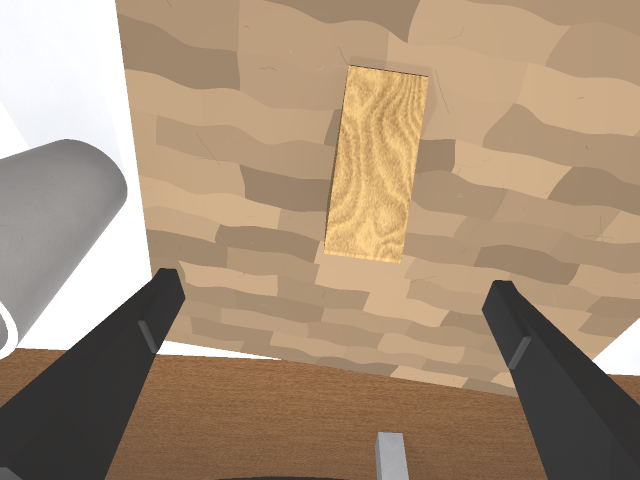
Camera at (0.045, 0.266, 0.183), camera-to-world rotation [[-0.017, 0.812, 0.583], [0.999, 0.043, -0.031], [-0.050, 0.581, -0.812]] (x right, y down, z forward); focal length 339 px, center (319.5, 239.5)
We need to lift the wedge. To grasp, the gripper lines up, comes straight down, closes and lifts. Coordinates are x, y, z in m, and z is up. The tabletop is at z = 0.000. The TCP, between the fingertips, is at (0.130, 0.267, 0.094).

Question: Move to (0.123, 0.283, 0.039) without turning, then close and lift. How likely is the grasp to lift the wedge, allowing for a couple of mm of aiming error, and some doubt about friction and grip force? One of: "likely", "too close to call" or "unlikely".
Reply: too close to call

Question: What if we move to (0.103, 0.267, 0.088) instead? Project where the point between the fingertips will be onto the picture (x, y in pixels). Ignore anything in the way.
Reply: (334, 217)

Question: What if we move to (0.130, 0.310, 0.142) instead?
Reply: (507, 439)

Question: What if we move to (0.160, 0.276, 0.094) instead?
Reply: (351, 344)
